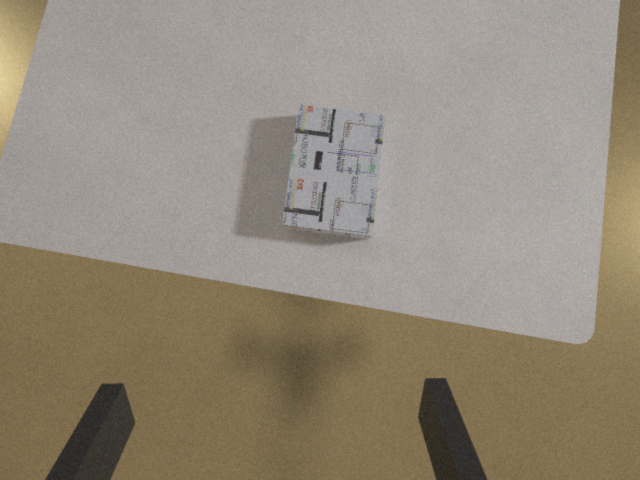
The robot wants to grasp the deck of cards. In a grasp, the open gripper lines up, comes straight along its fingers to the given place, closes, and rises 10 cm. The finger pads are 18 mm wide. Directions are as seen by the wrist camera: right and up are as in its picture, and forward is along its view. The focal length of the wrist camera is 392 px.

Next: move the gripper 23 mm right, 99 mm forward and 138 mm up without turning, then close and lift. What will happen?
The fingers miss it, and close on air.

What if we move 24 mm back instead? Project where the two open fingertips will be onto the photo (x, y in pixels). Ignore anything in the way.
(88, 436) and (442, 429)

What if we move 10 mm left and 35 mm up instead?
(99, 294) and (389, 291)

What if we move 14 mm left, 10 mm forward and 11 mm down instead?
(107, 417) and (375, 412)

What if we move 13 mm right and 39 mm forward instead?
(204, 362) and (426, 359)

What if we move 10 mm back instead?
(115, 413) and (428, 407)

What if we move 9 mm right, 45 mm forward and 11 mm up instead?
(199, 333) and (413, 330)

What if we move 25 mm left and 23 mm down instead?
(57, 470) and (347, 463)

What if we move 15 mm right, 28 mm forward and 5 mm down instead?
(202, 384) and (439, 380)
